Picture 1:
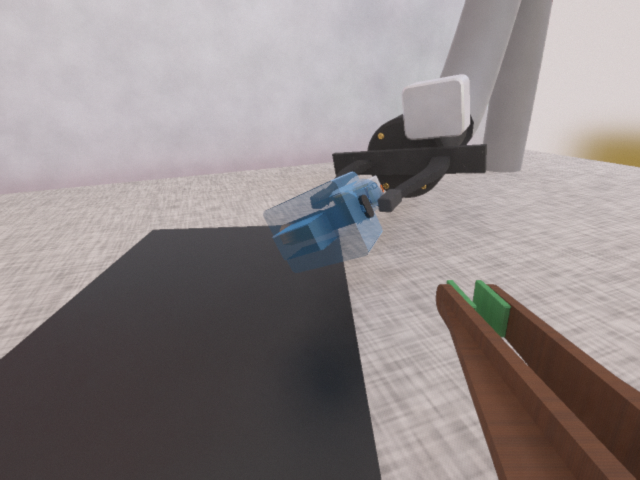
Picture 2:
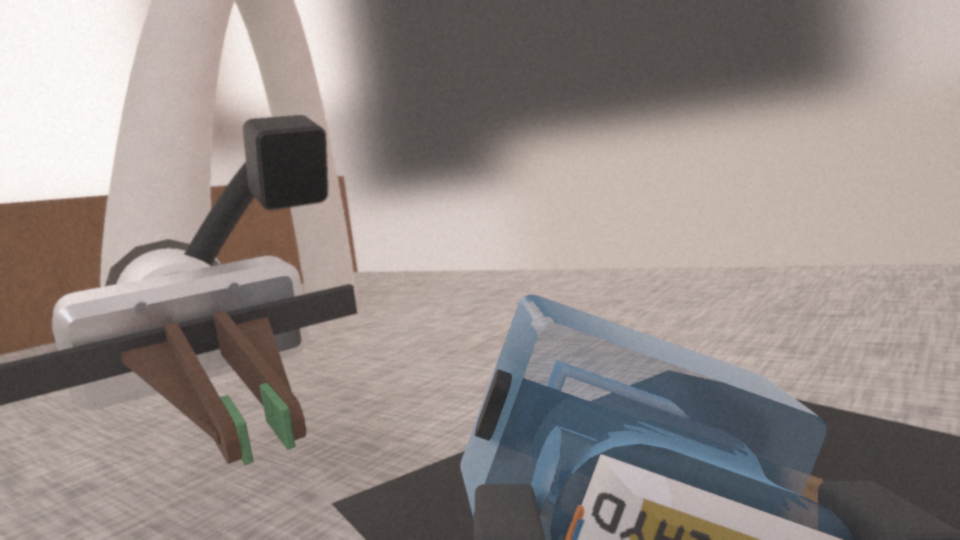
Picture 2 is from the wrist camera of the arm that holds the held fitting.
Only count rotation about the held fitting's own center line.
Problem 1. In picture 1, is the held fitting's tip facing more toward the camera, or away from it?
Toward
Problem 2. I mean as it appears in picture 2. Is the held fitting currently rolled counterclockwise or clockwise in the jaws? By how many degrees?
Clockwise, 20°
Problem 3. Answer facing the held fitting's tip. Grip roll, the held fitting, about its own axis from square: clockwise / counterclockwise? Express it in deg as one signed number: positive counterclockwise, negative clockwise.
20
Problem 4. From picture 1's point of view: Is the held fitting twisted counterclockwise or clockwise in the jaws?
Counterclockwise
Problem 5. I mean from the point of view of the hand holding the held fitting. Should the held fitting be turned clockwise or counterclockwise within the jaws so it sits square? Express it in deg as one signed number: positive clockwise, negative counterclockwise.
-20
